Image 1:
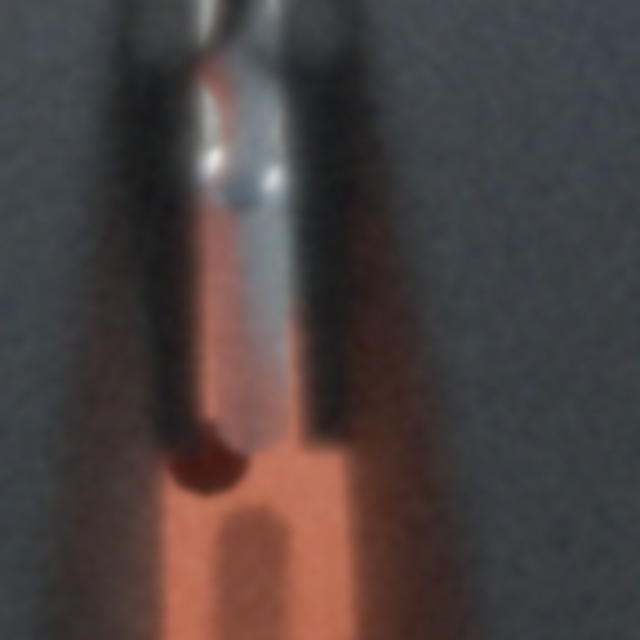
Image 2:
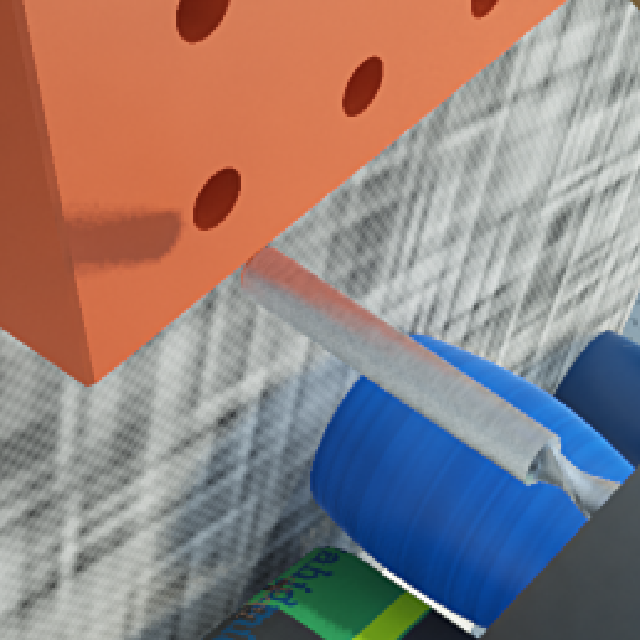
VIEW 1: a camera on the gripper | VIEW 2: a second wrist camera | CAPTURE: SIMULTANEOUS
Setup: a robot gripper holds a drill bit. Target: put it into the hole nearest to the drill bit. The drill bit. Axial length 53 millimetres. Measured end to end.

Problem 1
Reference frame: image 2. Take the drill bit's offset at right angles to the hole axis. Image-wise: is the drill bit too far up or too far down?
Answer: Too far down
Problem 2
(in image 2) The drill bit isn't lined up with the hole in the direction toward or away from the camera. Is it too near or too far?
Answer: Too far
